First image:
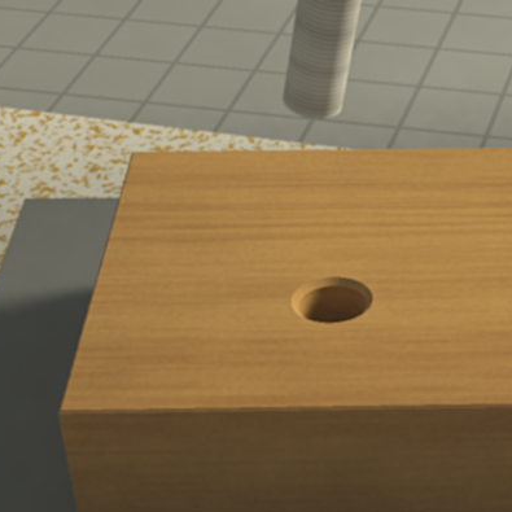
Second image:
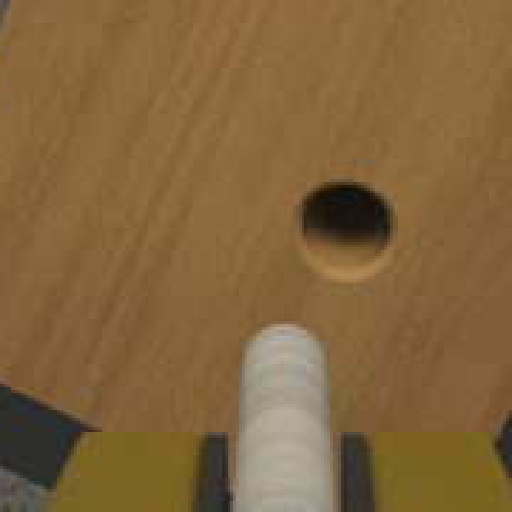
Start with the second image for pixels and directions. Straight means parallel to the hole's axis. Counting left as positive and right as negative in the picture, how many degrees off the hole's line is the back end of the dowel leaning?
-5°

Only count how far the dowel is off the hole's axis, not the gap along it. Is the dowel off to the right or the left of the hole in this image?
The left

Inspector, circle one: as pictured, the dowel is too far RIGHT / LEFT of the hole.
Left

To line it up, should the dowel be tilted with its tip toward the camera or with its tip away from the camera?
Tilt it 11° with its tip toward the camera.
